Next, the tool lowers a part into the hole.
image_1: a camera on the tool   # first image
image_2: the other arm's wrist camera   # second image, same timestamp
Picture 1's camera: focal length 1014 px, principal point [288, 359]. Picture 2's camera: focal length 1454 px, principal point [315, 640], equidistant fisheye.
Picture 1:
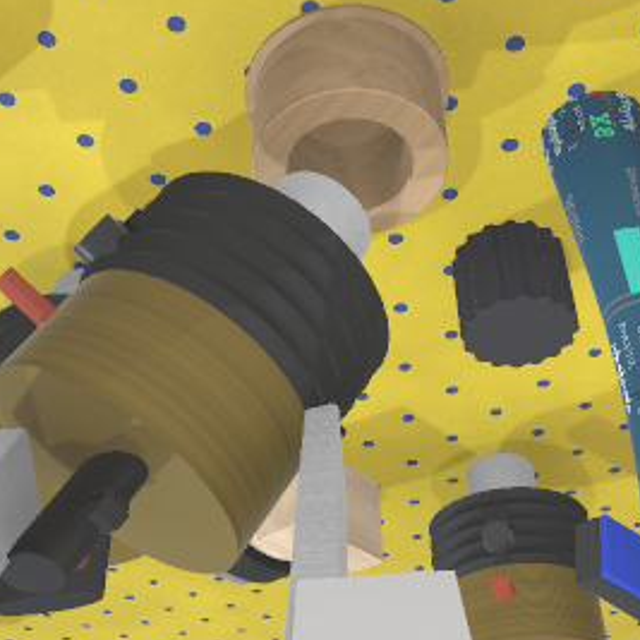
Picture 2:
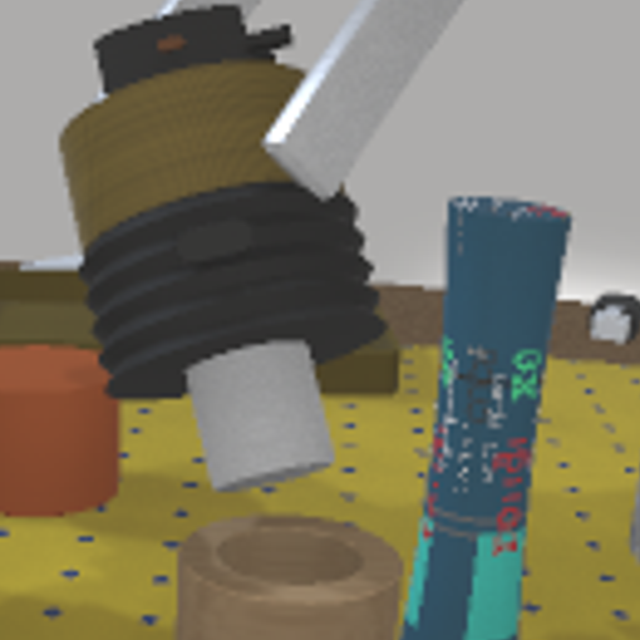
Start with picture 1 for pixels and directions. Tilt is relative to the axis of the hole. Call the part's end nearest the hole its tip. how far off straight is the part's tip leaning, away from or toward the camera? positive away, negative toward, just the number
+3°
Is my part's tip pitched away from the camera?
Yes.
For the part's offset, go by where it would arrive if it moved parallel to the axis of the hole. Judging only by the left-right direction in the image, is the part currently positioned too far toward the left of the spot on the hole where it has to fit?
Yes
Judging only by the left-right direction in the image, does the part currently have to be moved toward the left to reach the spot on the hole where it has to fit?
No
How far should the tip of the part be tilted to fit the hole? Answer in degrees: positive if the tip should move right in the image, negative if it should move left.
-31°
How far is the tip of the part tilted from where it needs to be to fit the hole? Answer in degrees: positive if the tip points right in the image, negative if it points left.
+31°
